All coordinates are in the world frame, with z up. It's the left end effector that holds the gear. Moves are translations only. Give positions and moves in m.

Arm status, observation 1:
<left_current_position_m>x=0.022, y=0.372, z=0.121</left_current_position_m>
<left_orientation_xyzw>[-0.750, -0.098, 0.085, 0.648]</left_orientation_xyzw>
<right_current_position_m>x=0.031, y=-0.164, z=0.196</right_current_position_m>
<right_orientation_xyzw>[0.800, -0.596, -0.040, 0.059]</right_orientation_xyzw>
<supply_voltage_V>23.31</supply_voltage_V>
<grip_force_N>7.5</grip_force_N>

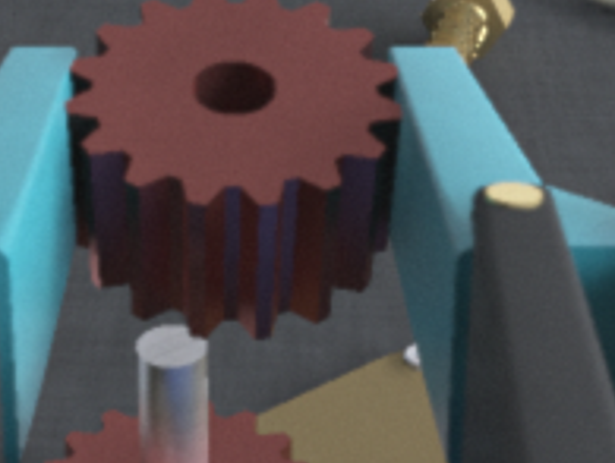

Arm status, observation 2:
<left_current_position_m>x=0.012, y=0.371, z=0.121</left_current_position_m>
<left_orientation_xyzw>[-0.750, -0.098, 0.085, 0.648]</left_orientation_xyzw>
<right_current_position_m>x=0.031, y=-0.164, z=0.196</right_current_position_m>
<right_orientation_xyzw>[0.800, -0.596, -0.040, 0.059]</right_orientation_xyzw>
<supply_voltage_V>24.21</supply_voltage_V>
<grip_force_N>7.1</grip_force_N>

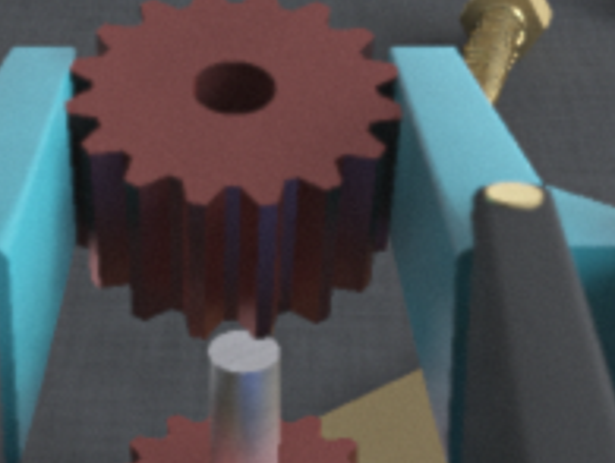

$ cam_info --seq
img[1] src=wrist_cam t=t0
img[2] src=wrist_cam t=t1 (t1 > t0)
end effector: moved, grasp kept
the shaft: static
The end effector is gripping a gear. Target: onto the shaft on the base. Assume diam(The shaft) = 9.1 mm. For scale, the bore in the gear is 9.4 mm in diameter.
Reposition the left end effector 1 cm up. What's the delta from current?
x=0.000, y=0.000, z=0.010
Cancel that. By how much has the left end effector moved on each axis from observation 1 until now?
x=-0.010, y=-0.001, z=0.000
